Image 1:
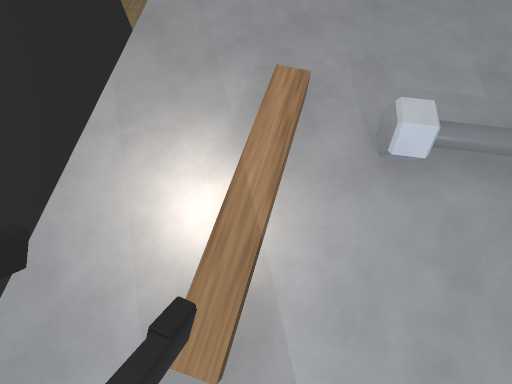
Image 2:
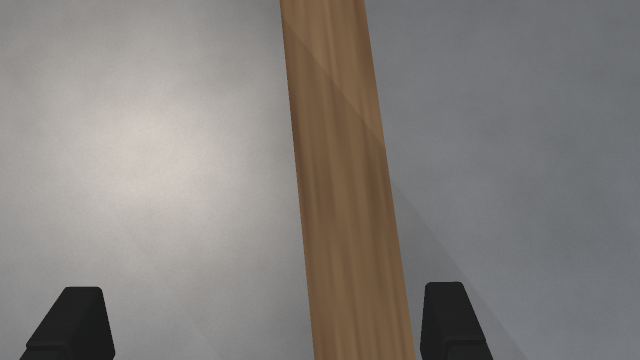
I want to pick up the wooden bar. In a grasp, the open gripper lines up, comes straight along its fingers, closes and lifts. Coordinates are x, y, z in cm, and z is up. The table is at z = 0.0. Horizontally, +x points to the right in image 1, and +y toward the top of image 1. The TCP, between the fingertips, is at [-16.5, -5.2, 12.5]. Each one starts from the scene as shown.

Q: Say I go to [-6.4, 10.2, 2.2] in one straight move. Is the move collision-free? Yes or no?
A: No

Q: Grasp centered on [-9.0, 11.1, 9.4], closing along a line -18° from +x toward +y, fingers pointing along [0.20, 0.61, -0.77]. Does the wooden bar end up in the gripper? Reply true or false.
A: false

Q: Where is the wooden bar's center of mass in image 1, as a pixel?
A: [254, 190]

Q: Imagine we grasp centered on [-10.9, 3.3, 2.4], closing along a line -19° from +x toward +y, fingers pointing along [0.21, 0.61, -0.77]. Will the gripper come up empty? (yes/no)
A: no

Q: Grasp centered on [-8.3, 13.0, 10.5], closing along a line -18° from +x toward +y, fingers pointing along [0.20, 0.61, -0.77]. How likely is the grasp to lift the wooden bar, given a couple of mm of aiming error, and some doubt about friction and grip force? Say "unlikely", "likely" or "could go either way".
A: unlikely

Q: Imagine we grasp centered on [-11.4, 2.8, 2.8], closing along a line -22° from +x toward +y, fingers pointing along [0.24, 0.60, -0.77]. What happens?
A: It's held firmly, and lifts cleanly.

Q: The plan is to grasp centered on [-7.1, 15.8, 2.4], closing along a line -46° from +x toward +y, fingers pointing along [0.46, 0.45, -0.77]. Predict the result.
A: It swings in the fingers, since they grip too far from its center of mass.

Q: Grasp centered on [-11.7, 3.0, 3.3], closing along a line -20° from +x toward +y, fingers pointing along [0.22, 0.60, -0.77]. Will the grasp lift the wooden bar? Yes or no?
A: Yes

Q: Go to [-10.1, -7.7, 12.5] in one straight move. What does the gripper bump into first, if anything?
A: Nothing

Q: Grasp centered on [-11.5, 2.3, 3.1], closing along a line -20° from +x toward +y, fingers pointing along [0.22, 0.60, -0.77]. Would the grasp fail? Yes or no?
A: No
